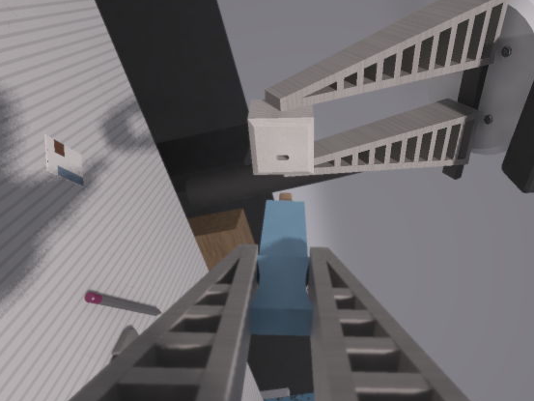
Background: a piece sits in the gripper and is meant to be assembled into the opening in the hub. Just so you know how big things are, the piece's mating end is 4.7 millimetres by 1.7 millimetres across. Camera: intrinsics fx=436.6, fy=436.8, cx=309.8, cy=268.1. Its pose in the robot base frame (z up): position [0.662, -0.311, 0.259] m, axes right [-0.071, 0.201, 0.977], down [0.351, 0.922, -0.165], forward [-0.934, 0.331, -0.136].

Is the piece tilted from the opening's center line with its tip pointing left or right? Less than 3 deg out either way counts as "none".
none
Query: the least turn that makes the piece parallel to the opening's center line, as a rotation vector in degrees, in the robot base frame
[-1, 2, 10]
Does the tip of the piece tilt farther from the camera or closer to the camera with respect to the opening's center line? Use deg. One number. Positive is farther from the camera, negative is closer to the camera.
10
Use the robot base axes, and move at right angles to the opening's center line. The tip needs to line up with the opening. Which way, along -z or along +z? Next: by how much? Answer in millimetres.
-z, 1.0 mm
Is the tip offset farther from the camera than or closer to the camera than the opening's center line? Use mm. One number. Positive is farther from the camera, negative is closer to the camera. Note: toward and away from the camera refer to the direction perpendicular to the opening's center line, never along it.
2.3
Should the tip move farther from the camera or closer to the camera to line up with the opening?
closer
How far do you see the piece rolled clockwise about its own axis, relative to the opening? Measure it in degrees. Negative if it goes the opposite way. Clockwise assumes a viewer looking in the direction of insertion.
4
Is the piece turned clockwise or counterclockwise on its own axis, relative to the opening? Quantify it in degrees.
clockwise, 4 deg
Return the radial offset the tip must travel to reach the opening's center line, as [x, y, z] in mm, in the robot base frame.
[1.0, -2.5, -1.0]
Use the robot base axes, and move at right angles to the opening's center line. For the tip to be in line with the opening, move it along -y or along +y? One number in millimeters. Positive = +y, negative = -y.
-2.5
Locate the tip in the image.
(285, 194)
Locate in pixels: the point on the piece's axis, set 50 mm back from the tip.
(283, 264)
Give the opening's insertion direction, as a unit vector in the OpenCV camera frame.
[-0.03, -0.66, 0.75]
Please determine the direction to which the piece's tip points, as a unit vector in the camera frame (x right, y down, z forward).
[-0.03, -0.52, 0.86]
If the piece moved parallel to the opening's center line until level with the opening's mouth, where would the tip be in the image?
(286, 163)
